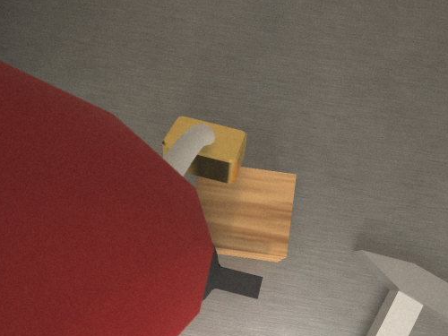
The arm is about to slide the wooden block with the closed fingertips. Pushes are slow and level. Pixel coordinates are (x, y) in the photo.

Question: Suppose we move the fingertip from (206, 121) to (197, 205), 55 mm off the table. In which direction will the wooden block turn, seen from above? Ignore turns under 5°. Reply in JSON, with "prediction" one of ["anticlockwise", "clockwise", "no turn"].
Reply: {"prediction": "anticlockwise"}
